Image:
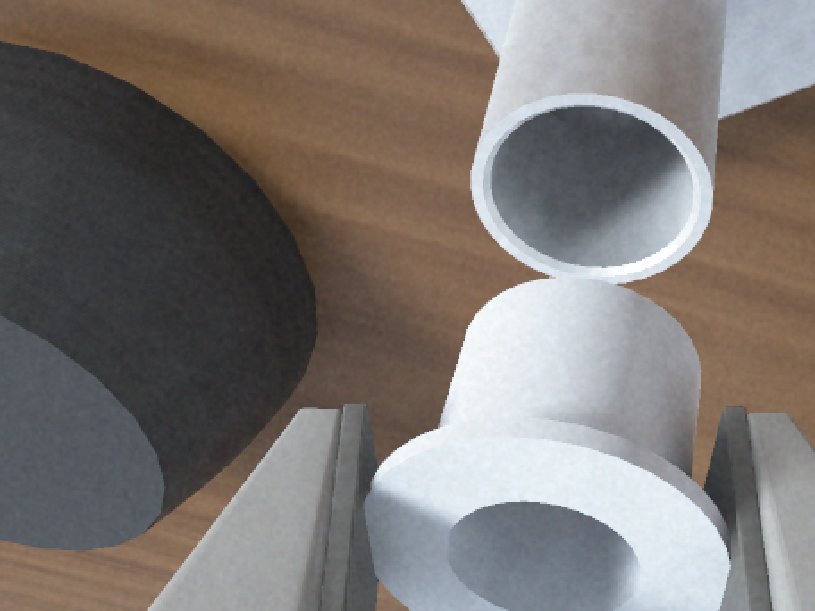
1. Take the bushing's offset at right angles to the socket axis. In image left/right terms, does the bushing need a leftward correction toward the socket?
Yes

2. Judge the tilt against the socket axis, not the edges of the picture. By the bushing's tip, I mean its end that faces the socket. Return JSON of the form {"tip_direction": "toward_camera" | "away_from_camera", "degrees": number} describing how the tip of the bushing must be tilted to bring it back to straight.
{"tip_direction": "toward_camera", "degrees": 5}

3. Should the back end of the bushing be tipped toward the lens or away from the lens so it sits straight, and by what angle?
Away from the lens, 5°

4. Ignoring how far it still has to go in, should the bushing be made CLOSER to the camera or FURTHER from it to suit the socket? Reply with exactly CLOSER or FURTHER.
FURTHER

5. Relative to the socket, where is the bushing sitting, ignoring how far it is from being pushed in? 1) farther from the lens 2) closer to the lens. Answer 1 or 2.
2

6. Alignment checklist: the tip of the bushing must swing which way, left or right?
left

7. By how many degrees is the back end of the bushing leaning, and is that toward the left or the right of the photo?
2°, toward the left.

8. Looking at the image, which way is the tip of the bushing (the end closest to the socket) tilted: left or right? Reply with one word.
right
